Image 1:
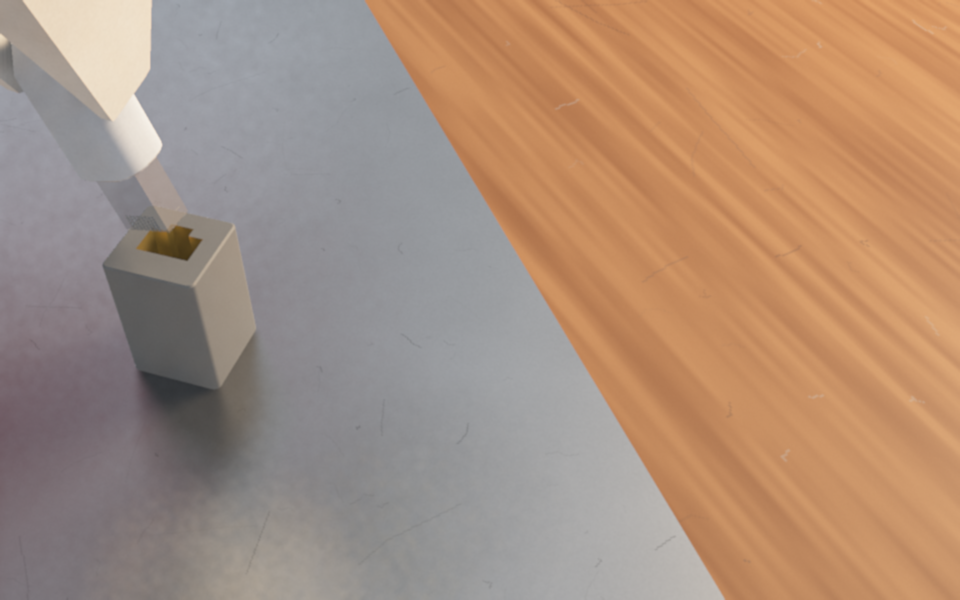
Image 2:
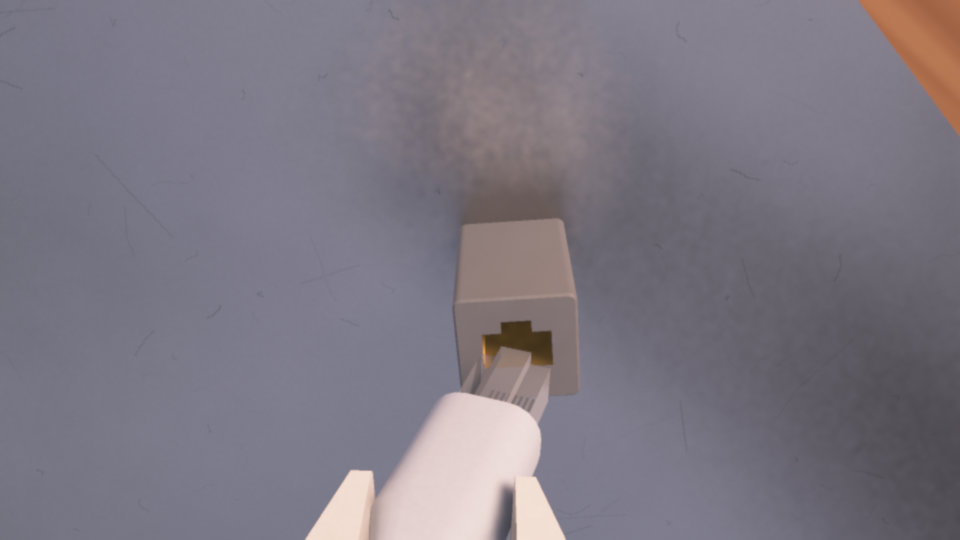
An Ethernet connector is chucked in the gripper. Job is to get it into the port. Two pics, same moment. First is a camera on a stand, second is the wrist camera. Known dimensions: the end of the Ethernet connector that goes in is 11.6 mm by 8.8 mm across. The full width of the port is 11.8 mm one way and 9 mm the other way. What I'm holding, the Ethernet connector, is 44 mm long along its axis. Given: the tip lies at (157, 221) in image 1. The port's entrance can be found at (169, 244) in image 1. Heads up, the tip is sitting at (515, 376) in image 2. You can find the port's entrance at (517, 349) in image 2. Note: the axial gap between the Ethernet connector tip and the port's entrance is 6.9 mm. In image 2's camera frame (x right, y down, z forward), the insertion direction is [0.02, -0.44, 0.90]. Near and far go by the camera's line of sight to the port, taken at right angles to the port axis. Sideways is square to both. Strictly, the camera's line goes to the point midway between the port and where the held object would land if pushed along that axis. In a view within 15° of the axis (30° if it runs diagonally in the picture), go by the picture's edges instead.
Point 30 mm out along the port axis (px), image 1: (138, 127)
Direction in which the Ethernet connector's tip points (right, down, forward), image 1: [0.29, 0.72, 0.63]
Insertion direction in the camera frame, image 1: [-0.01, 0.69, 0.72]
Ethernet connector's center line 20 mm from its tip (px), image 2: (475, 452)
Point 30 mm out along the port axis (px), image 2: (522, 463)
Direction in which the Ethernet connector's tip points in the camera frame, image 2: [0.32, -0.45, 0.84]
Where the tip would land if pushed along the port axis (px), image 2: (514, 354)
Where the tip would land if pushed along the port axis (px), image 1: (164, 246)
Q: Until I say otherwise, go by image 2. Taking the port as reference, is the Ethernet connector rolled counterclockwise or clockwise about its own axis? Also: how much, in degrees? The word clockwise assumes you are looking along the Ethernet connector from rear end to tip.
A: 6.4° clockwise
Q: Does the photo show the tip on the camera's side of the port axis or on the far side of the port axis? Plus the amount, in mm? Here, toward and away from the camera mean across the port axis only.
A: 1 mm to the far side
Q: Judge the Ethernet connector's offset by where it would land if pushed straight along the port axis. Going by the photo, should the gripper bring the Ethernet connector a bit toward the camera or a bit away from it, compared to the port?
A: A bit toward the camera, 1 mm.
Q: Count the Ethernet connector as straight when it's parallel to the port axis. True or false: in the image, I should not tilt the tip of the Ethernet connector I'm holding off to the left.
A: False
